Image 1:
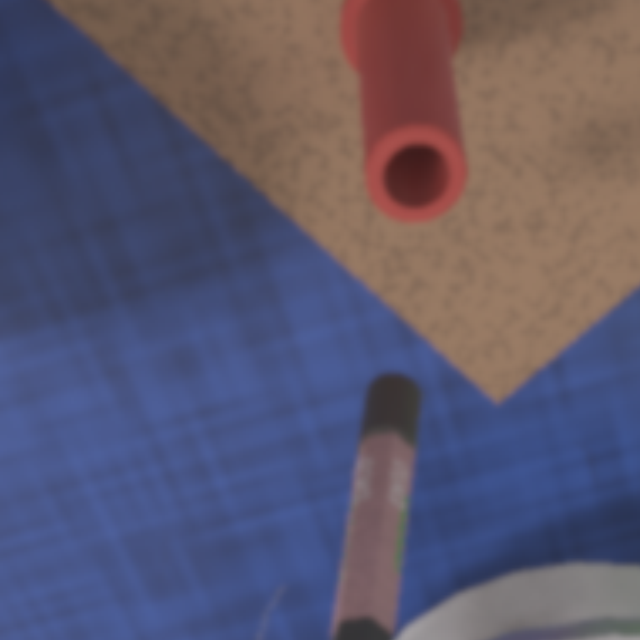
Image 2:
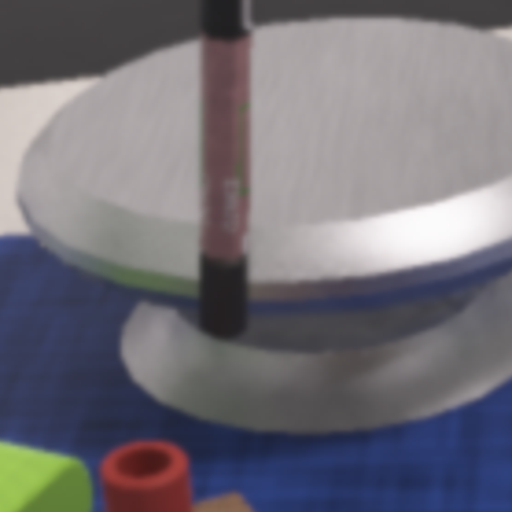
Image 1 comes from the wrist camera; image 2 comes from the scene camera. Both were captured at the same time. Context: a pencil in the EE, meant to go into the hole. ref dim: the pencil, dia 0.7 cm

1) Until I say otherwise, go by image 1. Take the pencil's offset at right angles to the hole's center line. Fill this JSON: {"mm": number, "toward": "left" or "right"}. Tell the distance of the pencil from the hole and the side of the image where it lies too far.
{"mm": 4.9, "toward": "left"}
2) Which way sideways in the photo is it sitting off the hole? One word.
left
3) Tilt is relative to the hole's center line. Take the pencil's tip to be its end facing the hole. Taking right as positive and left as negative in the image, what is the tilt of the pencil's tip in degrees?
6.8°
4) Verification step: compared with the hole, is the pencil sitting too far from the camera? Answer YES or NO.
YES
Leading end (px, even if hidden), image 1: (394, 392)
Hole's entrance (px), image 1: (416, 176)
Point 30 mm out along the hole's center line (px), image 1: (431, 317)
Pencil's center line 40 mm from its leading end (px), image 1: (366, 602)
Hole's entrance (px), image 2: (143, 462)
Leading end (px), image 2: (223, 331)
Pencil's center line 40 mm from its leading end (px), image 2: (225, 73)
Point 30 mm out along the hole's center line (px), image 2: (118, 261)
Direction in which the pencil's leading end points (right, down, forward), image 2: [0.01, 0.95, 0.33]
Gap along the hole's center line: 8.4 mm
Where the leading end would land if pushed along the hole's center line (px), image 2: (229, 384)
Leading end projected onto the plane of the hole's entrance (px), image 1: (391, 354)
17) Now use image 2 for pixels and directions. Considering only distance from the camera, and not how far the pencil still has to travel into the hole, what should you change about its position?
Move it closer to the camera
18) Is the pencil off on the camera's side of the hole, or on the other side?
the other side
